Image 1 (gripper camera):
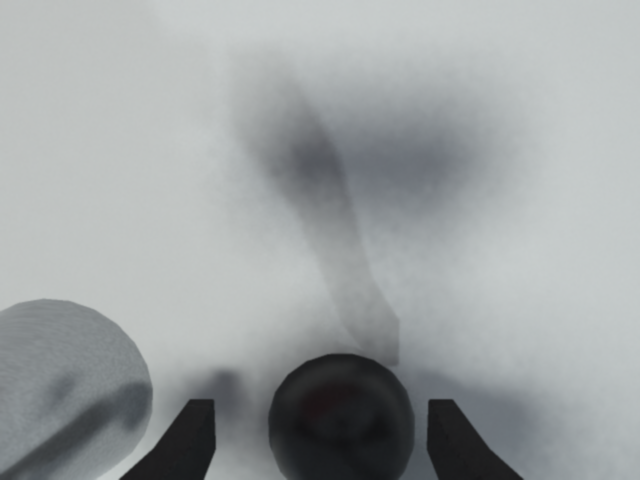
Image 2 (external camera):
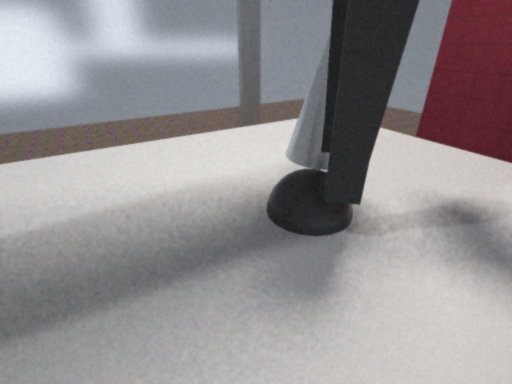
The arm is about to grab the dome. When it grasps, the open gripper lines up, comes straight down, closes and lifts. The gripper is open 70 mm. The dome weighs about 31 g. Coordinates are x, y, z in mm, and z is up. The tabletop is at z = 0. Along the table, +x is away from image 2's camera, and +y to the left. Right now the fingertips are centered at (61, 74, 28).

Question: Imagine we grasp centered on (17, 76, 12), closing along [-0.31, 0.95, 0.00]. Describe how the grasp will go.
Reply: The fingers miss it, and close on air.
